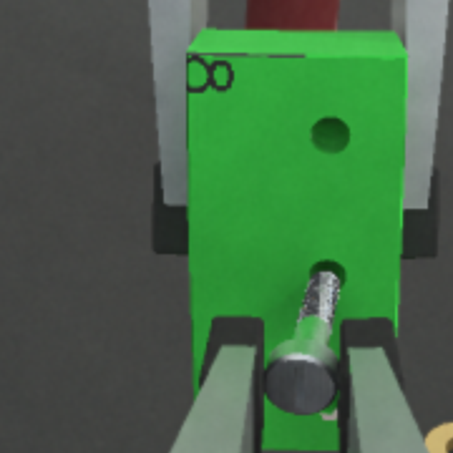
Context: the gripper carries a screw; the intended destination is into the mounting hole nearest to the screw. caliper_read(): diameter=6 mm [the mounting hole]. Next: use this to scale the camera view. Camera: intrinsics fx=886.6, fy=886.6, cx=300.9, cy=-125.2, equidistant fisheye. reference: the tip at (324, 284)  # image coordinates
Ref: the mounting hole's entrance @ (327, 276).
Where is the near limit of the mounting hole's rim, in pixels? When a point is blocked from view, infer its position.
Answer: (326, 259)

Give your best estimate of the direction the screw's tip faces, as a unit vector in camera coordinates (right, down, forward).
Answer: [0.12, 0.01, 0.99]

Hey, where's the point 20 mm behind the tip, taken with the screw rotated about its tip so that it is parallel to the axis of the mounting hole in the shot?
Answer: (326, 347)

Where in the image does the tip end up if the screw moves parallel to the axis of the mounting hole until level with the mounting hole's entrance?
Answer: (324, 283)

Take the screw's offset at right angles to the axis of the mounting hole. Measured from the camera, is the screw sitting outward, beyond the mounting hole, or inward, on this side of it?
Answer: Outward

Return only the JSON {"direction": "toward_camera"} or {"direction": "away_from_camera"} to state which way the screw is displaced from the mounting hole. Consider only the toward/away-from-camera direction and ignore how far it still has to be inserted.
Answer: {"direction": "away_from_camera"}

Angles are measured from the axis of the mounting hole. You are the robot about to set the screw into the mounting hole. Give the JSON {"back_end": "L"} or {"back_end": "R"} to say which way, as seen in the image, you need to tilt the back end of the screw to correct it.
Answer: {"back_end": "R"}

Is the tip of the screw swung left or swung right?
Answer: It's swung right.
